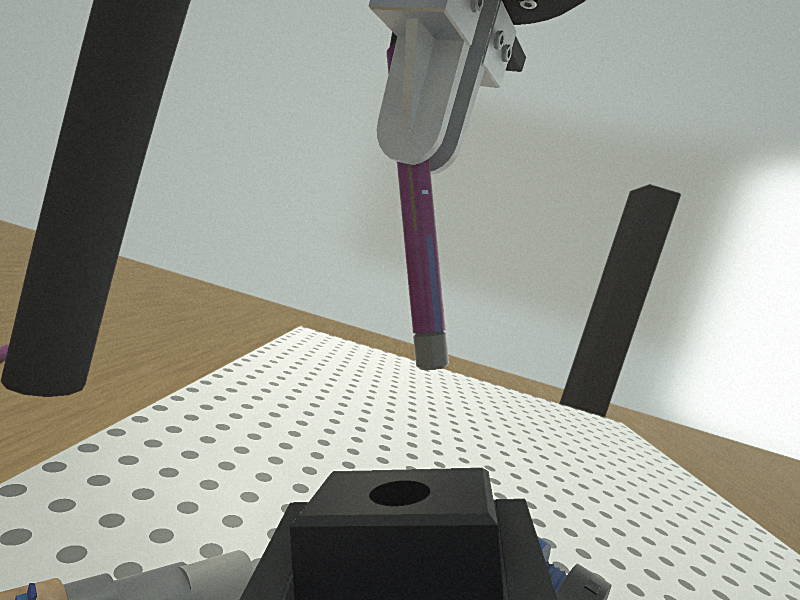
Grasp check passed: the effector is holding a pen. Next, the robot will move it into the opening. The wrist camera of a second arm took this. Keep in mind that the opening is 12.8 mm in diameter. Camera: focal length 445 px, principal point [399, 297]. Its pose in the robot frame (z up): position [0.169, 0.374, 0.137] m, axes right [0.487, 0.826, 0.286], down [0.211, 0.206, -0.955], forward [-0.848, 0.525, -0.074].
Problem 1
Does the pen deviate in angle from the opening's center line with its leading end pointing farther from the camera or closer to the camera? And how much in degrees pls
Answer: 1 deg farther

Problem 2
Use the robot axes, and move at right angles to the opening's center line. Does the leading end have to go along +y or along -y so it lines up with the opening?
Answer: -y

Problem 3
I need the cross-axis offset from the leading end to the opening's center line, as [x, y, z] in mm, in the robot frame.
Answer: [21.8, -25.6, -0.7]

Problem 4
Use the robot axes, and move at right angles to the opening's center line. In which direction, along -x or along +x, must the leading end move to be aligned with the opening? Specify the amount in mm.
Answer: 22 mm +x

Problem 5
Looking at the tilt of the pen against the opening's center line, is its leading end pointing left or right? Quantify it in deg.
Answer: 1 deg right

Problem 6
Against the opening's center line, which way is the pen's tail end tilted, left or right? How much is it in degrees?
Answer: 1 deg left

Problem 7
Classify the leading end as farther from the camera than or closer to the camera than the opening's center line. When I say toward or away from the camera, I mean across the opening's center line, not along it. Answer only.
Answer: Farther

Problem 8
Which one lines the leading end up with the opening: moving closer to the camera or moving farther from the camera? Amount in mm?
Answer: 32 mm closer

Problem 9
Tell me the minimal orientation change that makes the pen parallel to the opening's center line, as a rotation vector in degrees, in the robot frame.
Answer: [-1, 0, 0]

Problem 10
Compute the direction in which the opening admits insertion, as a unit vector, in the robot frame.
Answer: [0.27, 0.25, -0.93]
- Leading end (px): [432, 368]
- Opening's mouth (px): [399, 492]
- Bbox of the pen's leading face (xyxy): [419, 365, 445, 370]
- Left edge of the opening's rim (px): [369, 494]
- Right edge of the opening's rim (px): [430, 490]
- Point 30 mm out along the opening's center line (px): [389, 347]
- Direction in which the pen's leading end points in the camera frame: [0.09, 1.00, -0.01]

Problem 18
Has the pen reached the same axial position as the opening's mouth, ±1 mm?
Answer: No
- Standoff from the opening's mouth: 21 mm
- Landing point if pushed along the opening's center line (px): [438, 442]
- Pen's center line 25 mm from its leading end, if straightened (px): [426, 279]
